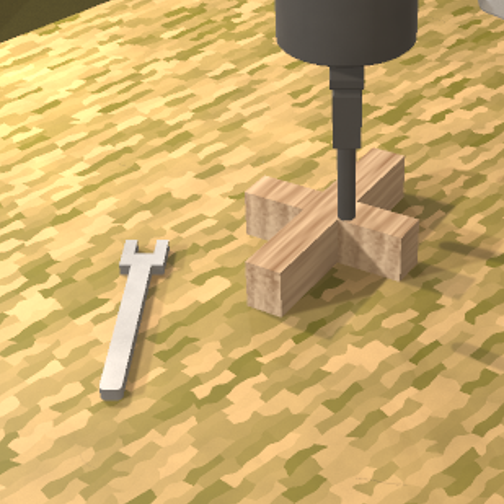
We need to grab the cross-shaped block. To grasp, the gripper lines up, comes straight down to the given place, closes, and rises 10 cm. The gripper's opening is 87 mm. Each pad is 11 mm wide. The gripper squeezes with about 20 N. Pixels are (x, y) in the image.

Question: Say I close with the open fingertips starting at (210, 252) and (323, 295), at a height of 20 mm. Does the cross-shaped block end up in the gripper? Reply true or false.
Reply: true
